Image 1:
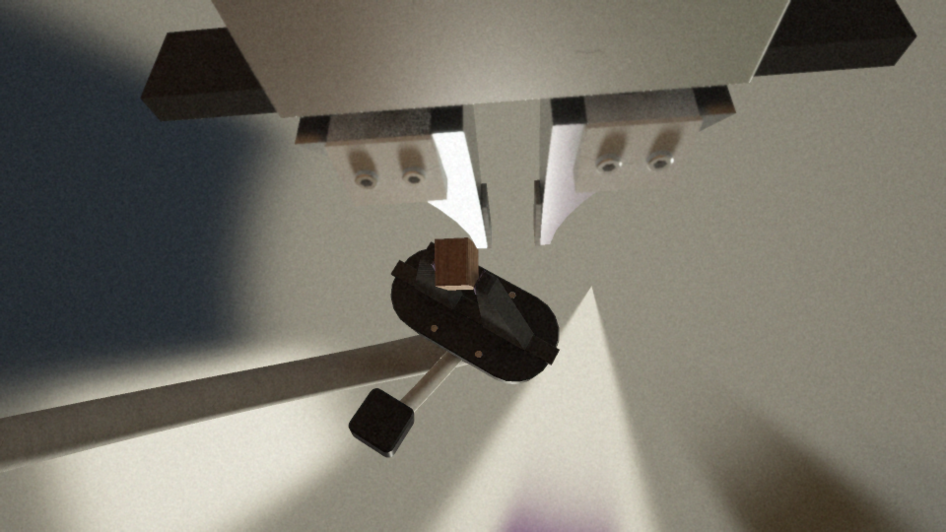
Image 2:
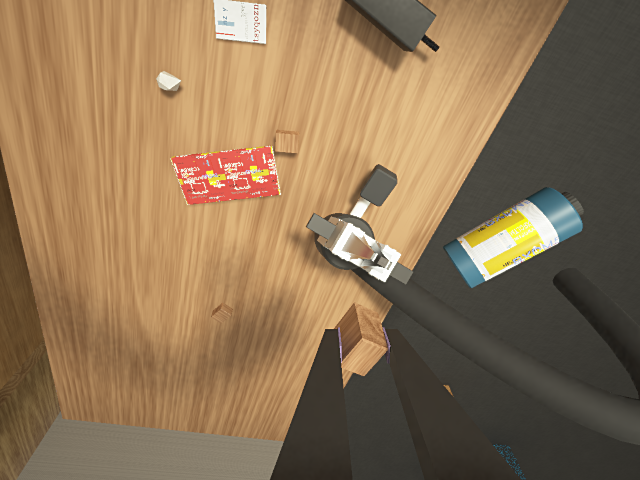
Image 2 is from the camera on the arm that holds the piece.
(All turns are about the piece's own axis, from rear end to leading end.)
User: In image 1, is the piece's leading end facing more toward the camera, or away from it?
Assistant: toward

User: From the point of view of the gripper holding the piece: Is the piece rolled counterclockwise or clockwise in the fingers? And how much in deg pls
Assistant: 30° clockwise

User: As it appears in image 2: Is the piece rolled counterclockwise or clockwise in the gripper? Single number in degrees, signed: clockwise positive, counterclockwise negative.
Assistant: 30

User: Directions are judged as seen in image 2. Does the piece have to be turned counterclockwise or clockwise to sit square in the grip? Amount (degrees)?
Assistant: 30° counterclockwise

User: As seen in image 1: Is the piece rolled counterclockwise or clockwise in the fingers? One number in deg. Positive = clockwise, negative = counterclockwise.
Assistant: -30
